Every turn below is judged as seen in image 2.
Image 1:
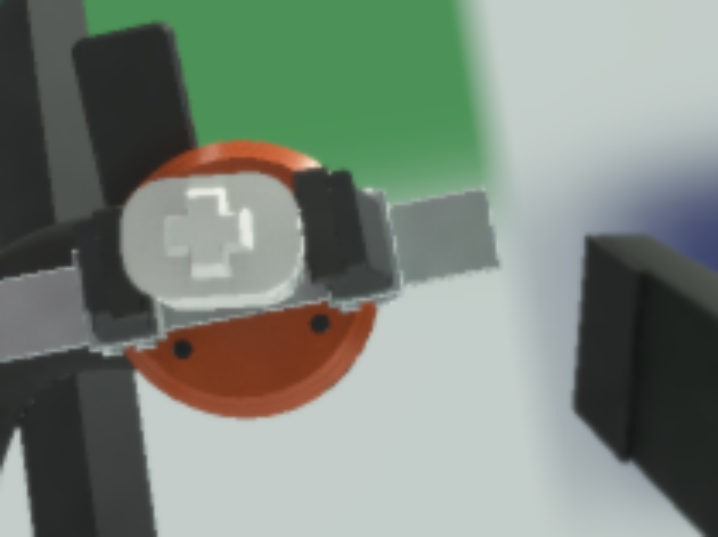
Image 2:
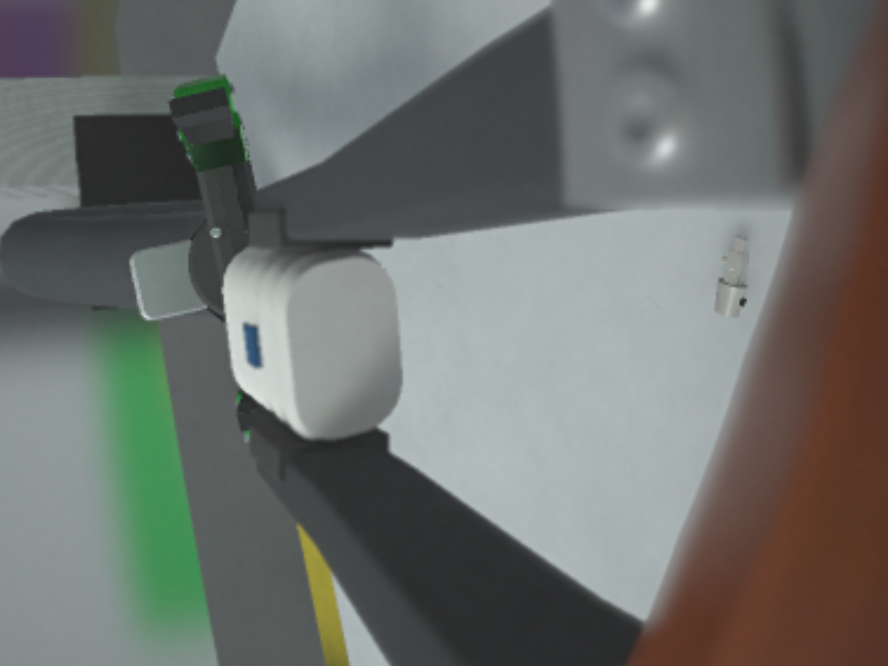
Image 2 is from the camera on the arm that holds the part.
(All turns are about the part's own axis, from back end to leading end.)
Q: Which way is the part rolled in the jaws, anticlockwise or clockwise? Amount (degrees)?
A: 7.6 deg anticlockwise
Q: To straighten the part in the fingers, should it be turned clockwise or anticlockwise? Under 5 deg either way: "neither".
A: Clockwise
